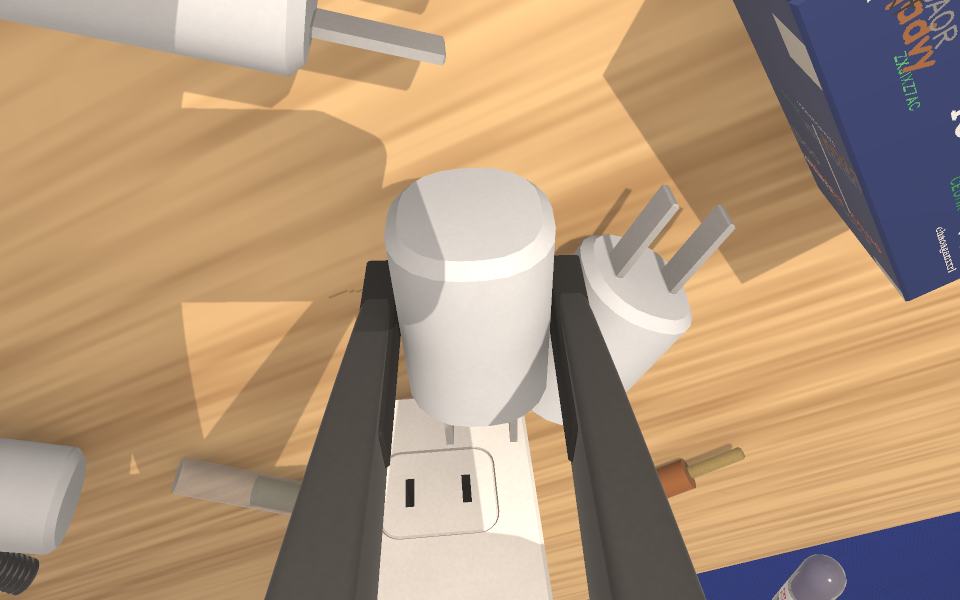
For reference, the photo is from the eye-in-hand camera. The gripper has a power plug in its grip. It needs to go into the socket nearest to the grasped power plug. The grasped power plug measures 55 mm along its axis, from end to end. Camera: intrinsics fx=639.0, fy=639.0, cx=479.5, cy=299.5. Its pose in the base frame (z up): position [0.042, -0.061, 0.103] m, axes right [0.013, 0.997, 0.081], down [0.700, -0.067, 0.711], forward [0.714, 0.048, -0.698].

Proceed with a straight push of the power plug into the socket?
Not yet. Roll the power plug 3° anticlockwise, as seen from its back end. Move the power plug 10.1 mm to the left and 1.4 mm nearer to the camera. Then push it straight in.

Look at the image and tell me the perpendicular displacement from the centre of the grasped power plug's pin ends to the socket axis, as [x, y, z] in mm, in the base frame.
[0.0, -10.1, 1.5]

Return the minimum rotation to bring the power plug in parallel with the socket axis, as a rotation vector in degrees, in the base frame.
[0, 2, -1]

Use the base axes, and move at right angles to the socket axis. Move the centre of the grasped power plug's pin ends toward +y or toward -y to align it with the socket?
-y

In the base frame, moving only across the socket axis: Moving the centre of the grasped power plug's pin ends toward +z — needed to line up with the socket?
yes
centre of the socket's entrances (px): (438, 490)
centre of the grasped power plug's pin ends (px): (481, 431)
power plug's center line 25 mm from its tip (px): (477, 349)
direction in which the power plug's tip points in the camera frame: [0.03, 0.72, 0.69]
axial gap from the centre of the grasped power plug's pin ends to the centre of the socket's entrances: 20.4 mm
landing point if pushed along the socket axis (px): (482, 480)
